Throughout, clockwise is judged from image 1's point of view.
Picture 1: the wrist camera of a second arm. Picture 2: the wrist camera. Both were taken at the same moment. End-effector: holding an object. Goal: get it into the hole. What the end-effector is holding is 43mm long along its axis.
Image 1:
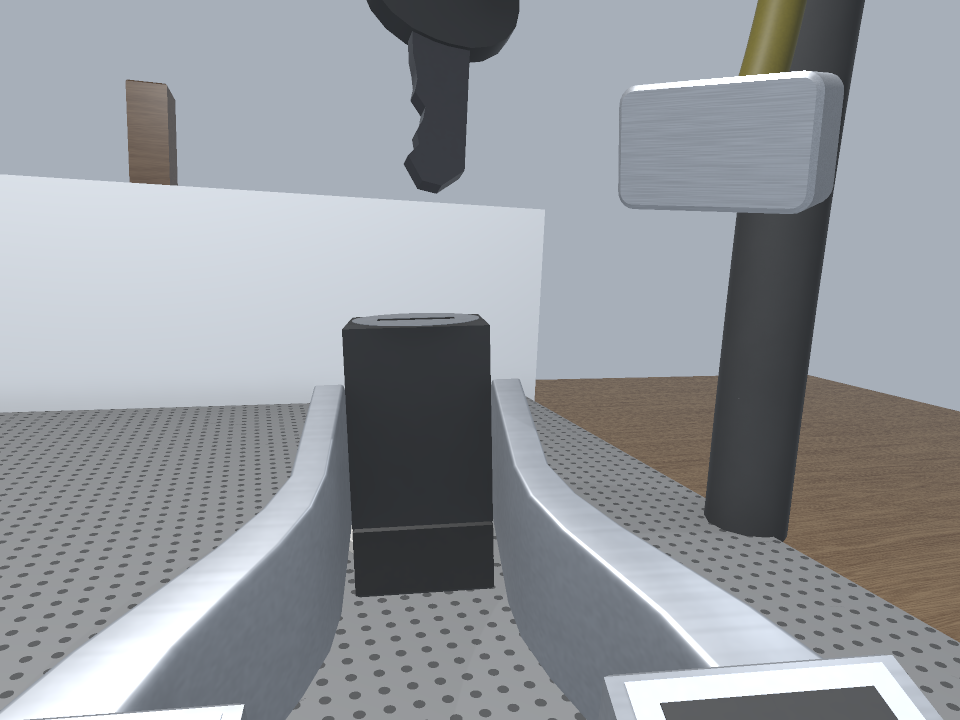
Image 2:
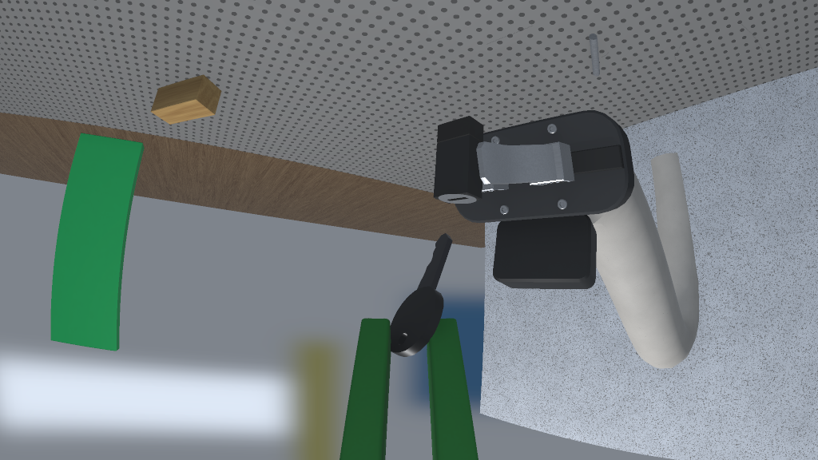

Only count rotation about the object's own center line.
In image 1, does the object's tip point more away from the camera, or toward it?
toward

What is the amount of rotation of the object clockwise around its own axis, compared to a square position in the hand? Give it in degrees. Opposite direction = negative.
-35

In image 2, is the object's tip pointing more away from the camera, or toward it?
away

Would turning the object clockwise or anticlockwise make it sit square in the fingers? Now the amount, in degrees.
clockwise, 35°
